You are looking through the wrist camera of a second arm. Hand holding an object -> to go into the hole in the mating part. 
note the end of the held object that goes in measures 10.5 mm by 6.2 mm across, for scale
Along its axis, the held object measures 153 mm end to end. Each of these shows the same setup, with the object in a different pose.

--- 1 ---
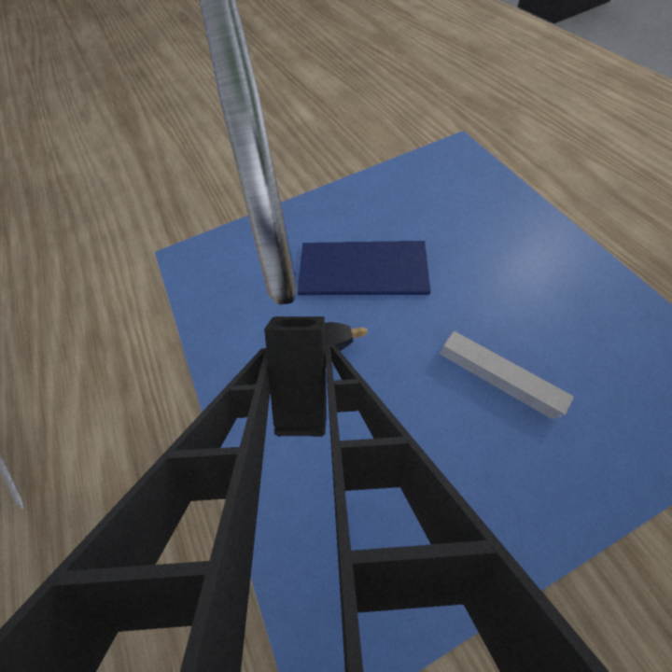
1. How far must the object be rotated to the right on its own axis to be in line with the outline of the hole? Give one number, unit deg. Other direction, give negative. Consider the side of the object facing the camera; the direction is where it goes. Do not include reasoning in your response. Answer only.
10
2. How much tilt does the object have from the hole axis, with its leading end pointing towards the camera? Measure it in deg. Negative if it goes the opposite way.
-5
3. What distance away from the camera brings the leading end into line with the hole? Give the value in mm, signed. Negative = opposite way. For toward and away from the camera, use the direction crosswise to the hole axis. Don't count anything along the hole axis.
-4.5

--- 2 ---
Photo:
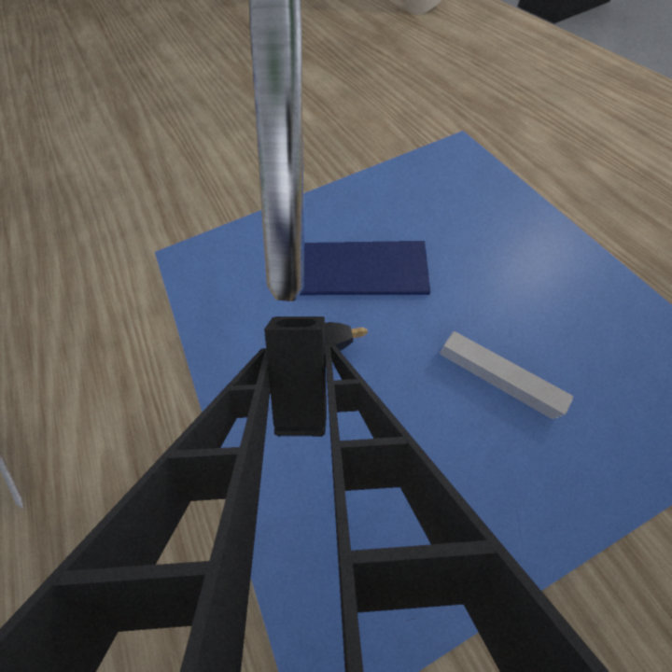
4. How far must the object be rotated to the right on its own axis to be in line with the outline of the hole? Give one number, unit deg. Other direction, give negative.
9
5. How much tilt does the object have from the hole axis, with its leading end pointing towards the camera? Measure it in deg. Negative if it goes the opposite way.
-7
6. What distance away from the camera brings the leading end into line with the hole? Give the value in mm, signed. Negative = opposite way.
12.9

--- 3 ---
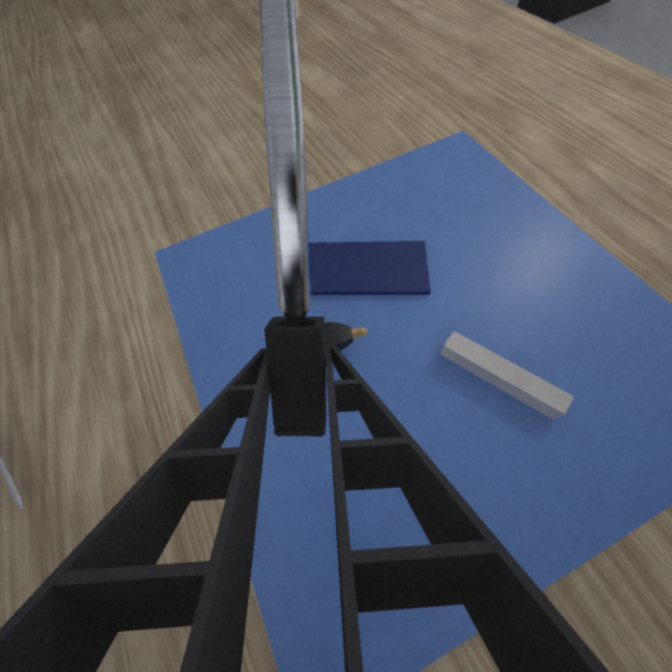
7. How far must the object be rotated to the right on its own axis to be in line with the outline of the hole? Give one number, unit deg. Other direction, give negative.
0
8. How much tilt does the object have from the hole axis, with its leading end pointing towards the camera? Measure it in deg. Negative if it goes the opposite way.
0
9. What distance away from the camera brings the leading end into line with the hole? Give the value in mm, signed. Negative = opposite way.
0.3

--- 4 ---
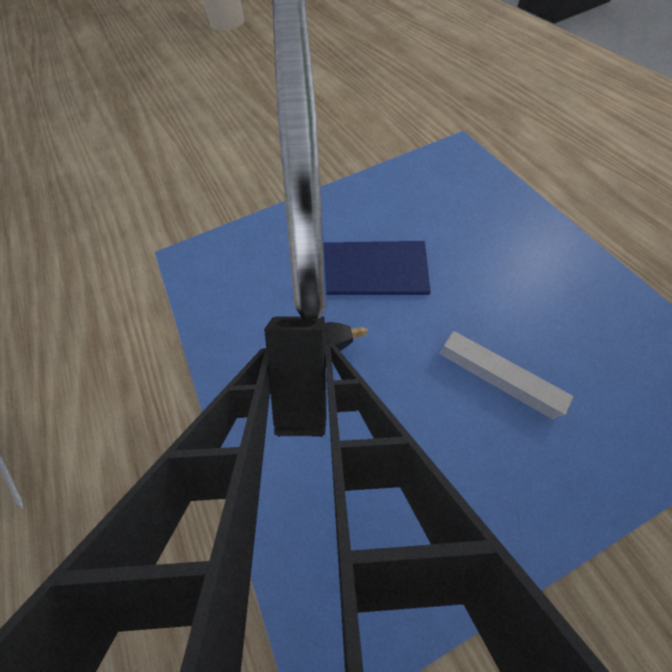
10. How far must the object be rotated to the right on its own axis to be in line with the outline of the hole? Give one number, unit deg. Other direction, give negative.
-2
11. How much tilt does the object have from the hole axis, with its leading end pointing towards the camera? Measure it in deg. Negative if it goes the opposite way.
1
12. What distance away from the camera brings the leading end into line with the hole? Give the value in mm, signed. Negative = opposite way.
0.8

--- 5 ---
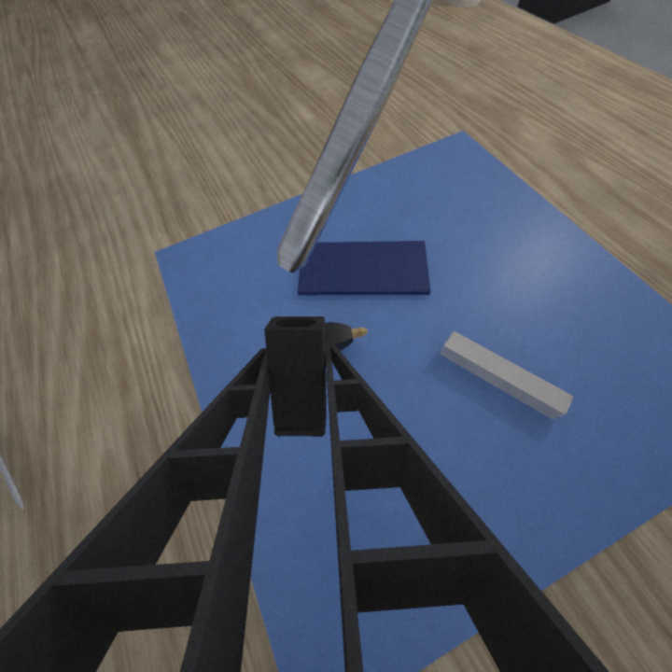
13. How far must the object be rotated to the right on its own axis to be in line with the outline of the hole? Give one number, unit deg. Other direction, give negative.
17
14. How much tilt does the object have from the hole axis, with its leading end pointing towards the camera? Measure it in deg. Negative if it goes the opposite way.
-7
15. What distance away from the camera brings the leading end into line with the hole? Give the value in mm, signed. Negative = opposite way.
-5.8

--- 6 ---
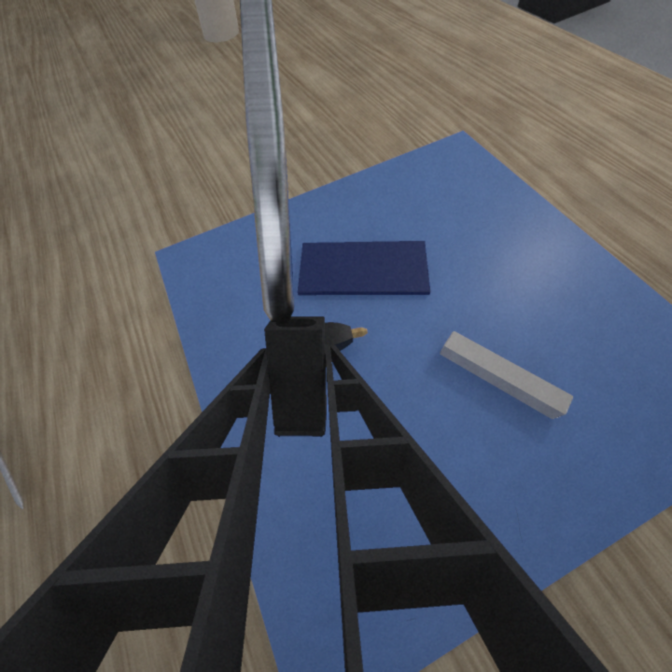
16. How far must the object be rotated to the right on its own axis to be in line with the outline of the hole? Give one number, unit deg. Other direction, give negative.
0
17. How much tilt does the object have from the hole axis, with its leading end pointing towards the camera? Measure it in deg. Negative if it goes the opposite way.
0
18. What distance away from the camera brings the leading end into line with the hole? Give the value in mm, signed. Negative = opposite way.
-3.1

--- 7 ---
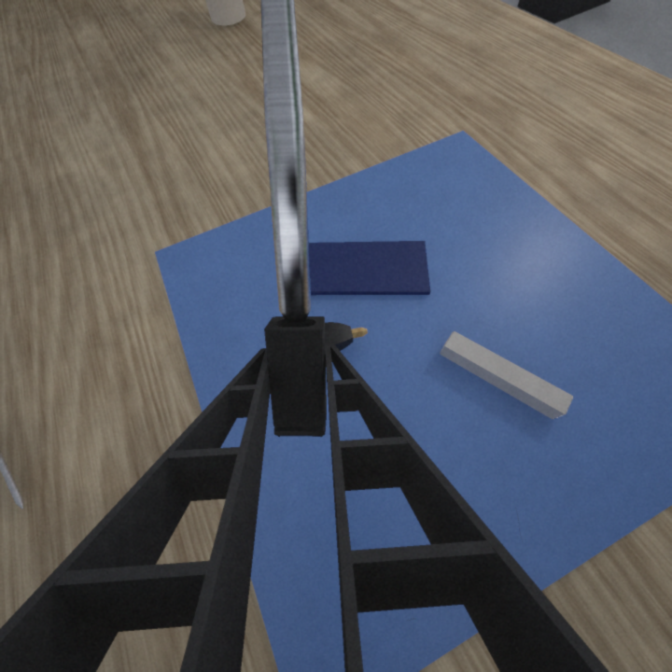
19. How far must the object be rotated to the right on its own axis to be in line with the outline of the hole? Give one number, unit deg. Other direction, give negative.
0
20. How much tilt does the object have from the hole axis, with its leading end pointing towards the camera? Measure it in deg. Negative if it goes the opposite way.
0
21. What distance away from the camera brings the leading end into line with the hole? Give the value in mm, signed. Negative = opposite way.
0.0

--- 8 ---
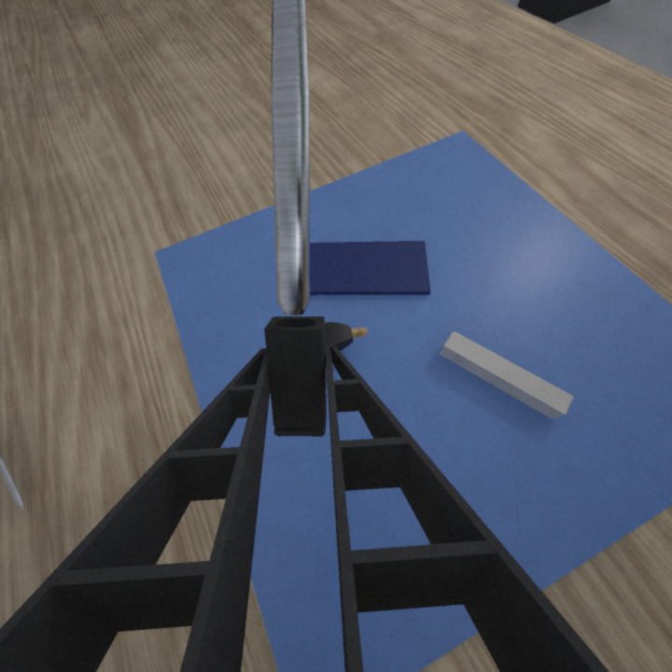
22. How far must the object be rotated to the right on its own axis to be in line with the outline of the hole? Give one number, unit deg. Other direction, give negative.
15
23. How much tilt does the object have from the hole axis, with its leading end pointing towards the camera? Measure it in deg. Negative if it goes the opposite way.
3
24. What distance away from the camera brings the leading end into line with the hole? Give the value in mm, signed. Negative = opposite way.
3.1
